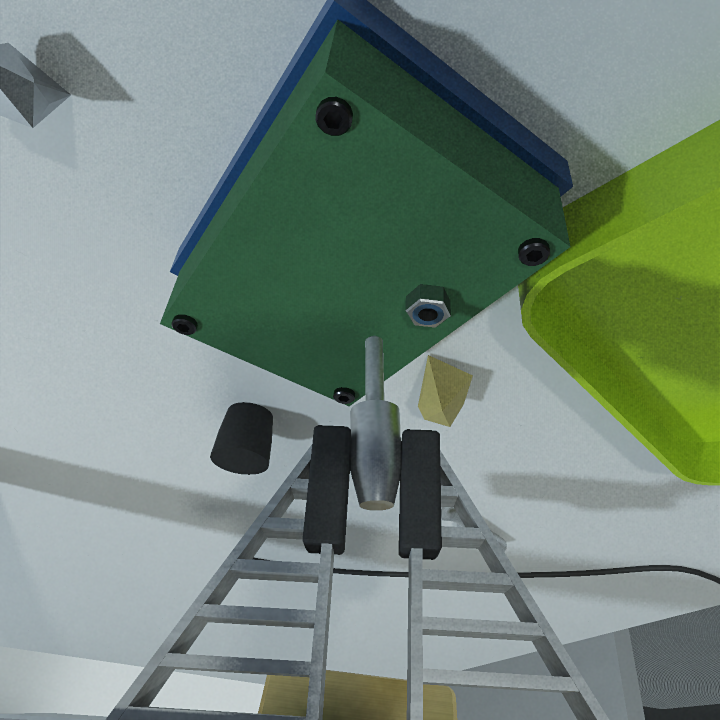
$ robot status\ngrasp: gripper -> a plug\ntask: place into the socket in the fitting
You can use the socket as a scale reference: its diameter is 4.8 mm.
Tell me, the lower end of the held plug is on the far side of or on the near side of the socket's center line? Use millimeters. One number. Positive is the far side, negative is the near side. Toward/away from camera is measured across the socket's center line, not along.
-4
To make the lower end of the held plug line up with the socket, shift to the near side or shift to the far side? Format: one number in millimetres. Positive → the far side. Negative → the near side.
4
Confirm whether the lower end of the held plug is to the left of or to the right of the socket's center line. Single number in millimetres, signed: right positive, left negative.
-12
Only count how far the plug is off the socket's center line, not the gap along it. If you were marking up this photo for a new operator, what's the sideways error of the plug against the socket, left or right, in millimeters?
Left, 12 mm
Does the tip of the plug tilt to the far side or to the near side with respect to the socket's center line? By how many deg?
Near side, 6°
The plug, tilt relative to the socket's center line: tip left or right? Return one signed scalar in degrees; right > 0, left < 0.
-5
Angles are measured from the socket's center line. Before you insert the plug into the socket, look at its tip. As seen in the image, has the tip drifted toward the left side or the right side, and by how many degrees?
The left side, 5 degrees
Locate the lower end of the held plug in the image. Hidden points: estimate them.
(374, 339)
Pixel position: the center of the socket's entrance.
(428, 314)
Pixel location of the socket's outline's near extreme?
(428, 308)
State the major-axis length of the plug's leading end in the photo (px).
12 px
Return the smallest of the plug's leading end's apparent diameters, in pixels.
7 px
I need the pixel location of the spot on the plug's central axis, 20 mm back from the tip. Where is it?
(375, 419)
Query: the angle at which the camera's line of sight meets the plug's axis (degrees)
57°
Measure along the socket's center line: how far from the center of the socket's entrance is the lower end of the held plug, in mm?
12 mm
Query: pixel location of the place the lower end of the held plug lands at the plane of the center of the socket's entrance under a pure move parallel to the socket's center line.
(377, 300)
